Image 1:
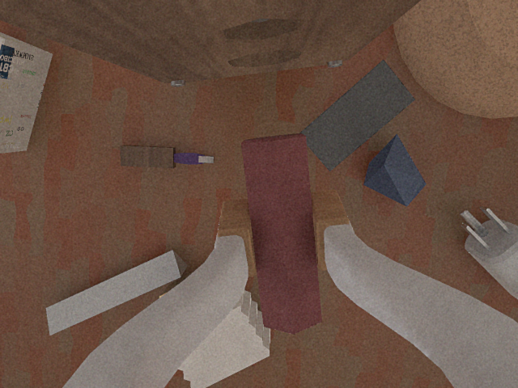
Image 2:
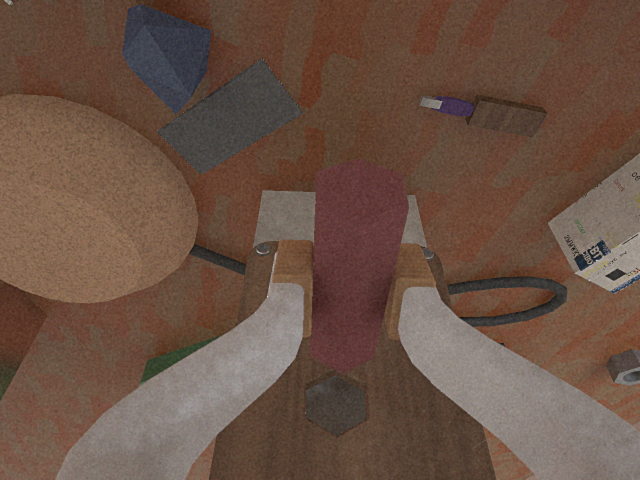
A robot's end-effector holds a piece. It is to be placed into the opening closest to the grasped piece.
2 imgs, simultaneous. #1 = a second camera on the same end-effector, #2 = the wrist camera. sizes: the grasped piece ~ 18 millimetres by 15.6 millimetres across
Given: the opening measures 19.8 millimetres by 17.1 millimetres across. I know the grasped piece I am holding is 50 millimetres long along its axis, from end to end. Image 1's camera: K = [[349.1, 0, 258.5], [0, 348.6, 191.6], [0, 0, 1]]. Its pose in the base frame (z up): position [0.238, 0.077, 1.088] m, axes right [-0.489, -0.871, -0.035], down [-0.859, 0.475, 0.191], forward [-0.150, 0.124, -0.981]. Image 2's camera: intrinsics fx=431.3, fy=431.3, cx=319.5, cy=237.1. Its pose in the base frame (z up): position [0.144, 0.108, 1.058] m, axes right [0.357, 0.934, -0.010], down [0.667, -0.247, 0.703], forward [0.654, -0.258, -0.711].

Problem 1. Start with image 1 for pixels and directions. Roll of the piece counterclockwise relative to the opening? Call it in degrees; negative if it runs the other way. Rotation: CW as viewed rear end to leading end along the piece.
0
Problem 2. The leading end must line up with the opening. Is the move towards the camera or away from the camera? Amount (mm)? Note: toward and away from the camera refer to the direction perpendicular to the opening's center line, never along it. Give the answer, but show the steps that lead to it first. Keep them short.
Image 1: leading end at [272, 136], opening at [261, 32]
Image 2: leading end at [341, 342], opening at [336, 399]
Let g be the gap along the axis, d the offset away from image 1's camera, and s the offset to the right in image 1
s ≈ 0.0 mm
In image 1 it looks 24.1 mm out along the axis: 0.97 g + 0.24 d = 24.1
In image 2 it looks 13.5 mm out along the axis: 0.42 g + 0.9 d - 0.13 s = 13.5
Solving: g = 23.9 mm, d = 3.9 mm
=> 3.9 mm towards
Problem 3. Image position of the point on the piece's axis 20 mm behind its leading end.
[281, 213]
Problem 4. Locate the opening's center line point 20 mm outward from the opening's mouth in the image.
[271, 121]
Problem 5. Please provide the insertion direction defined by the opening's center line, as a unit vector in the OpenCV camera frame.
[-0.11, -0.98, -0.19]
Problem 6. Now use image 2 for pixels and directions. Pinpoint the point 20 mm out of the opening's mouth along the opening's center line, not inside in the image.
[340, 364]
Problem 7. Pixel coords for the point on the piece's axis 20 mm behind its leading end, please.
[347, 293]
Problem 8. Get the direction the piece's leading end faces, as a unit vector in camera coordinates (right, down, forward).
[-0.03, 0.71, 0.70]
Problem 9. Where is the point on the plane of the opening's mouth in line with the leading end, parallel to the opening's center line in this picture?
[335, 386]
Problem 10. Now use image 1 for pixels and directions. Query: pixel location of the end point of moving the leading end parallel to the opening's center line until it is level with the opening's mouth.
[262, 36]
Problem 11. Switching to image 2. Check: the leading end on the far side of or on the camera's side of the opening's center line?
far side
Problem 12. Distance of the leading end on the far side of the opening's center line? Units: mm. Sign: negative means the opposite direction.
3.8
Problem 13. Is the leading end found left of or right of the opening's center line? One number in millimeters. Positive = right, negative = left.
-0.5
